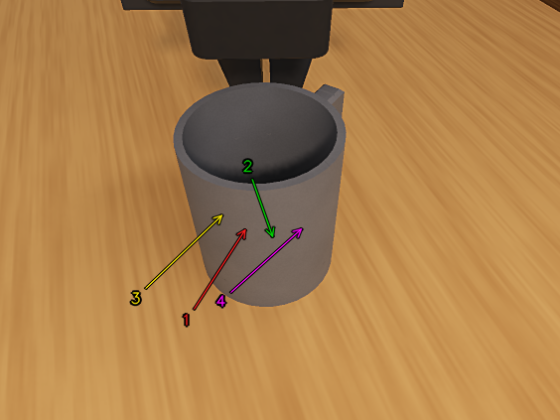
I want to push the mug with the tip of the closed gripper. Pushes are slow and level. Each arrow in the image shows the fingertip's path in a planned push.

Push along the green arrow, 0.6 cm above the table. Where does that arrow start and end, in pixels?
From [252, 179] to [272, 236]

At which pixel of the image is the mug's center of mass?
[272, 199]

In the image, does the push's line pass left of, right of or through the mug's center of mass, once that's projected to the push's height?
Through it

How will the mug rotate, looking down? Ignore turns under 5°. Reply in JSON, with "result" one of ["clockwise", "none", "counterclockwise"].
{"result": "none"}
